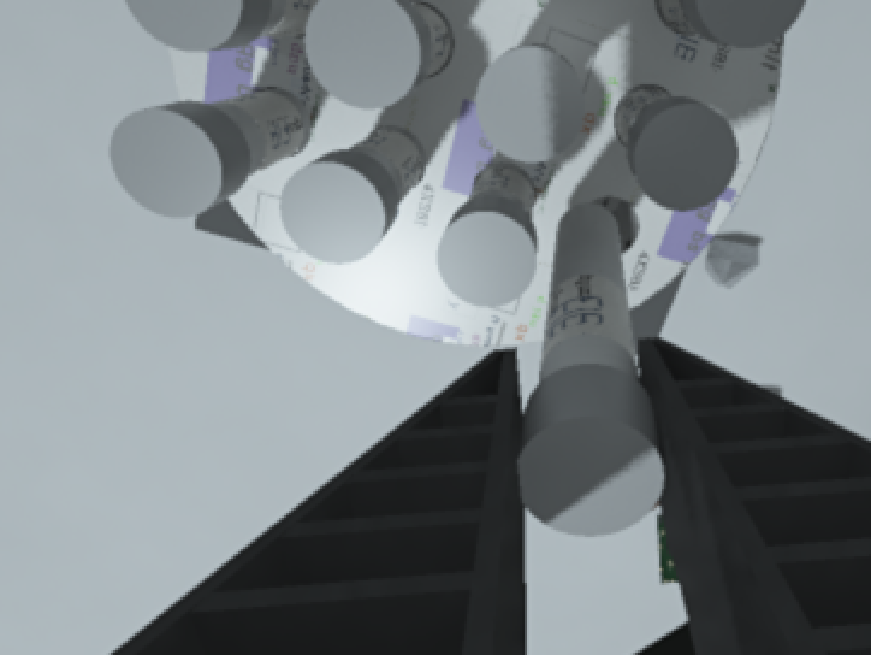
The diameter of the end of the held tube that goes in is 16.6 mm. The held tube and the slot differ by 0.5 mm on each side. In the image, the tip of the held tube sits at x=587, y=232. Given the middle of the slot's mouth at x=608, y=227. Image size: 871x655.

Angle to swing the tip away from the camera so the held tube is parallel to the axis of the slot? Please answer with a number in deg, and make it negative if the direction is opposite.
+1.5
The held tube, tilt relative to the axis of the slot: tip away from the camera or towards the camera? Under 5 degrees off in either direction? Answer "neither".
neither
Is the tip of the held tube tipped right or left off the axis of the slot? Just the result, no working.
right
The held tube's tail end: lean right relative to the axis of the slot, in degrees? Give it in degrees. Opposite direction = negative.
-3.1
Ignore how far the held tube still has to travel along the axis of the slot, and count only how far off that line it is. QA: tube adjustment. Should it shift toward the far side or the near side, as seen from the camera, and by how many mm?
Far side, 3.1 mm
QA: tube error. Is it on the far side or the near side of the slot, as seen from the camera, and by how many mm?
Near side, 3.1 mm
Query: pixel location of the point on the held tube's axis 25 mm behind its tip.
x=587, y=264
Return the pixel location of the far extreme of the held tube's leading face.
x=593, y=257
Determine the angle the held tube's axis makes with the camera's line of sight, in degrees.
17.5 degrees
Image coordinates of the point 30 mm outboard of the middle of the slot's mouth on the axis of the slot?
x=617, y=260
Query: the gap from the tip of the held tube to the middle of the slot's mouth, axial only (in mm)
10.4 mm
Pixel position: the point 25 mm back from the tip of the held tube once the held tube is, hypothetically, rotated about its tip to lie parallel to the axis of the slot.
x=592, y=260
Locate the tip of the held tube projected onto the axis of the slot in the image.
x=611, y=237
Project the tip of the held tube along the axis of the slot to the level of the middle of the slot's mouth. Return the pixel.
x=585, y=222
